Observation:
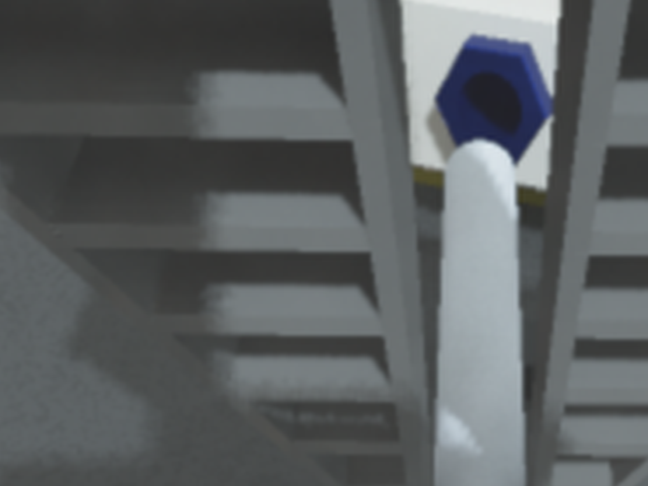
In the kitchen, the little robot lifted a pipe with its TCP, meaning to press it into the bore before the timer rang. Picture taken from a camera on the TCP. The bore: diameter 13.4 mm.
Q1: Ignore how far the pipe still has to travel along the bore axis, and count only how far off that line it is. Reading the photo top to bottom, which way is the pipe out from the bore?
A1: Toward the bottom
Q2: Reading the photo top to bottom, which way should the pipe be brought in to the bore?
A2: Toward the top
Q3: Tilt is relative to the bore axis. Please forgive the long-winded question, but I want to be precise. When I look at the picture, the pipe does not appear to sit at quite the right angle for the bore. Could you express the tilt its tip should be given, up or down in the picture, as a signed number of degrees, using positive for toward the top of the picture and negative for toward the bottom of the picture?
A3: -9°
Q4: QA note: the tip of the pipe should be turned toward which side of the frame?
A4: Right
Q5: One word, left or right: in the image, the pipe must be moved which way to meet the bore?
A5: left
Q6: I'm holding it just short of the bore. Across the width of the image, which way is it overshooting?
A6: To the right.
